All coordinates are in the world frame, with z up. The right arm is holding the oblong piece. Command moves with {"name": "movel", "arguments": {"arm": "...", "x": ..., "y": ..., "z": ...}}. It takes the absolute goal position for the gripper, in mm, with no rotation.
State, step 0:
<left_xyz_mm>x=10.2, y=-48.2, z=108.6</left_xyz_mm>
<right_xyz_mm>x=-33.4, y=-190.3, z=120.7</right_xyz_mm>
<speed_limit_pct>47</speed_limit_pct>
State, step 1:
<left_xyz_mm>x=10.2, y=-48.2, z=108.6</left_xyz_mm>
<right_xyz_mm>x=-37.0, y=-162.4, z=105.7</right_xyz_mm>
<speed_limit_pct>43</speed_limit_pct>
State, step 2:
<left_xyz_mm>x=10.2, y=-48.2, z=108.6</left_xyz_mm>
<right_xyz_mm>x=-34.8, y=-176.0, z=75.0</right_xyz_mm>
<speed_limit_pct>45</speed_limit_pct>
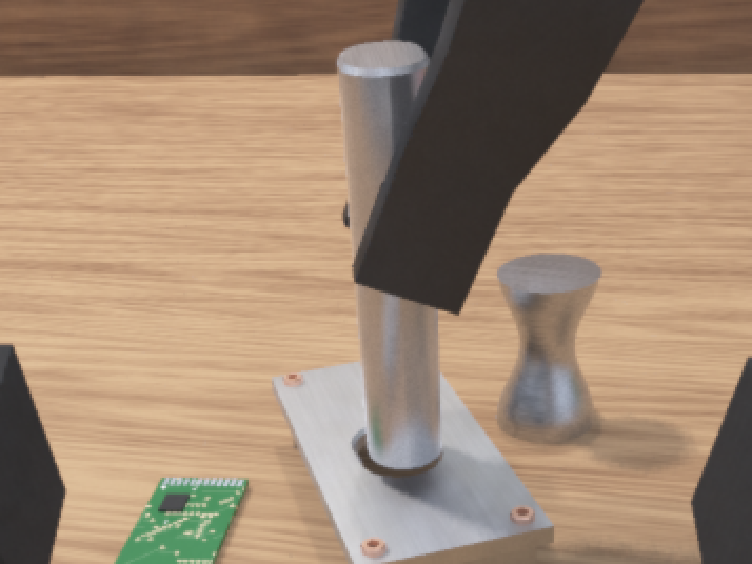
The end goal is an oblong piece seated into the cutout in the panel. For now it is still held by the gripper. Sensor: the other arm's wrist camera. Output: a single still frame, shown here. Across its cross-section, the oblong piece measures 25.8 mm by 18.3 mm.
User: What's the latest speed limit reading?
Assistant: 45%

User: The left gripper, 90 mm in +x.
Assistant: {"name": "movel", "arguments": {"arm": "left", "x": 100.2, "y": -48.2, "z": 108.6}}
